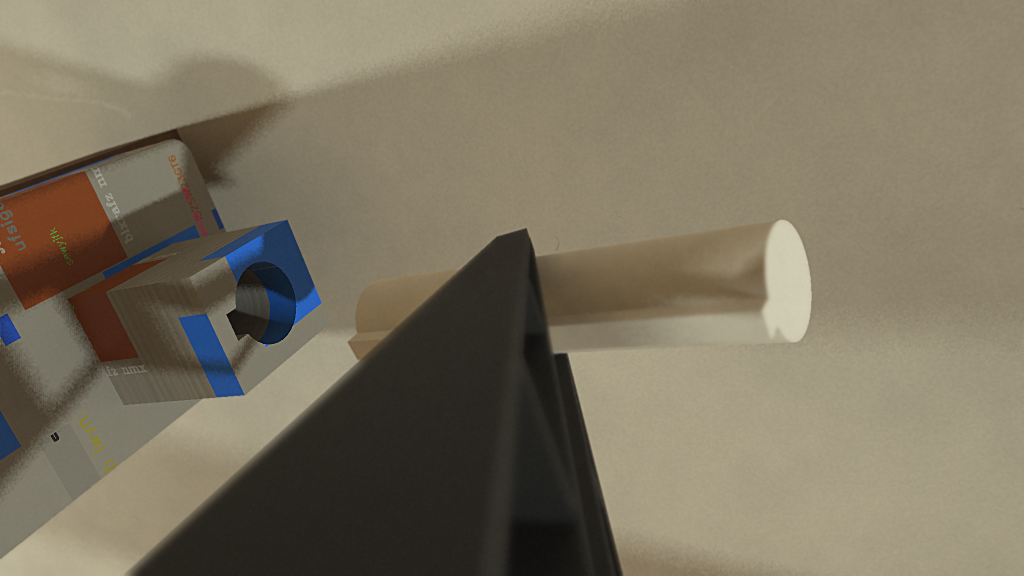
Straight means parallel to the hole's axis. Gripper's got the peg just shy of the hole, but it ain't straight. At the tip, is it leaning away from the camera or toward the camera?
Away

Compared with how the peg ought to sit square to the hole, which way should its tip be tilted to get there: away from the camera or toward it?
Toward it

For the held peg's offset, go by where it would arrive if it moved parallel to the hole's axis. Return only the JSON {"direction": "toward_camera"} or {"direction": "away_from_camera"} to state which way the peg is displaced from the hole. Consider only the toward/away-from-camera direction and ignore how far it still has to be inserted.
{"direction": "toward_camera"}

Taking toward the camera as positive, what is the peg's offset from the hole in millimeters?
1 mm

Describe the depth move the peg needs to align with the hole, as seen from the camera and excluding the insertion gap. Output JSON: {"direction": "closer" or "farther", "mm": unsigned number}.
{"direction": "farther", "mm": 1}

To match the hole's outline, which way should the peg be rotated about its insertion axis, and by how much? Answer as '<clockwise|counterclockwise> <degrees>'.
clockwise 4

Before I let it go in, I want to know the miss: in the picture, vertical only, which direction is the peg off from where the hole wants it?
Down

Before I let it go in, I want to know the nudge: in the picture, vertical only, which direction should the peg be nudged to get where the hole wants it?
Up
